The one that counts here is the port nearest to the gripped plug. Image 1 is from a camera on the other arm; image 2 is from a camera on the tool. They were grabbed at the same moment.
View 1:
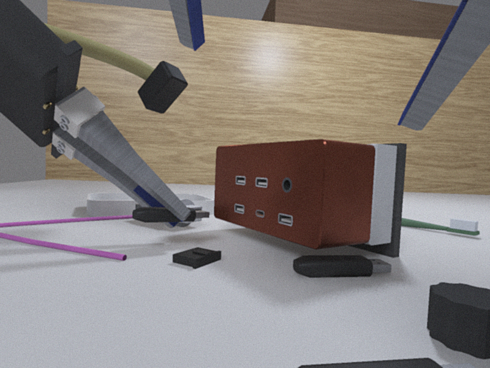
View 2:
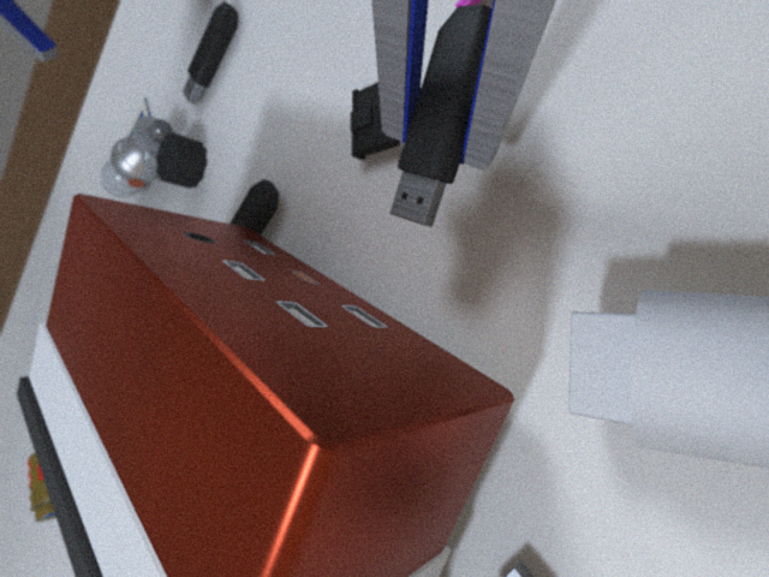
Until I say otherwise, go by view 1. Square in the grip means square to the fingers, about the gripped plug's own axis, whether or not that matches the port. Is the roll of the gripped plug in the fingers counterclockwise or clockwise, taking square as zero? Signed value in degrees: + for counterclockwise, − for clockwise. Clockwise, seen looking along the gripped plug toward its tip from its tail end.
-20
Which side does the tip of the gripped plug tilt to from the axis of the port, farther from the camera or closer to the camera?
farther
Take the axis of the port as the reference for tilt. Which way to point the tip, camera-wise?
Toward the camera.
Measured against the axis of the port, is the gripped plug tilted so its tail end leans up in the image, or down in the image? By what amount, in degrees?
2° up
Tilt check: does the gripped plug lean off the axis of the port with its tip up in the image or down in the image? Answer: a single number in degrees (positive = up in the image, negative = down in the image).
-2
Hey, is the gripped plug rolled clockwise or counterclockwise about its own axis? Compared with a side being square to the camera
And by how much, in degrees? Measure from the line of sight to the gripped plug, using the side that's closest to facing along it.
Unclear from this view: somewhere between 17° clockwise and 12° counterclockwise. A closer look or another angle would help.
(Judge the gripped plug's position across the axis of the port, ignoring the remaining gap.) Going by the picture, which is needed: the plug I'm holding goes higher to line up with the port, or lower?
higher
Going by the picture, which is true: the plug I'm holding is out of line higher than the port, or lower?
lower
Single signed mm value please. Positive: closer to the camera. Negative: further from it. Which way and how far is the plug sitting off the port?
-1.2
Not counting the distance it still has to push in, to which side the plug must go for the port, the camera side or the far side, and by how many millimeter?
To the camera side, 1.2 mm.
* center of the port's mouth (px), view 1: [239, 208]
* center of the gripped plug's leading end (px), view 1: [205, 214]
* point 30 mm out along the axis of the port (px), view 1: [204, 209]
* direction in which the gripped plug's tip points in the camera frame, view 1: [0.81, 0.04, 0.58]
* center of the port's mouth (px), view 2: [364, 316]
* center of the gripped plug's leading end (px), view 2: [410, 220]
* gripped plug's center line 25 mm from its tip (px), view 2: [440, 126]
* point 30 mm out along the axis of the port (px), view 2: [402, 213]
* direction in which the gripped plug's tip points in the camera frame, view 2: [-0.29, 0.94, 0.20]
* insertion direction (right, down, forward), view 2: [-0.34, 0.92, 0.20]
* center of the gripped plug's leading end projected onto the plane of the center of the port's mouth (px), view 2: [373, 317]
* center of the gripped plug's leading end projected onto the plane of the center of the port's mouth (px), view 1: [238, 212]
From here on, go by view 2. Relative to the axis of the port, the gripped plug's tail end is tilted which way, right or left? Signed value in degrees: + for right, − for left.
-3
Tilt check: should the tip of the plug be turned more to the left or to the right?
left
